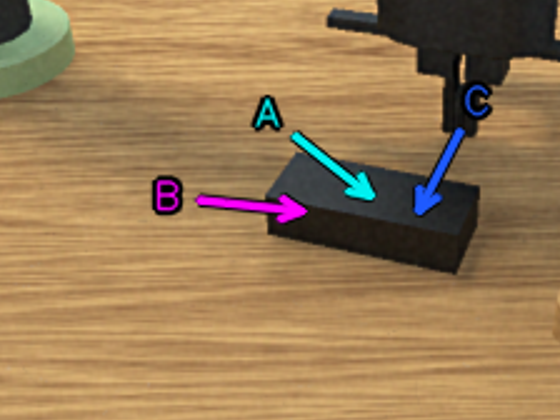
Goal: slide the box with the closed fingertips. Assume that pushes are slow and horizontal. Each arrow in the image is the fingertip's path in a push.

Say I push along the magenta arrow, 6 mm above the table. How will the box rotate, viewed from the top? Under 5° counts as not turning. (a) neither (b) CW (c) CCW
a
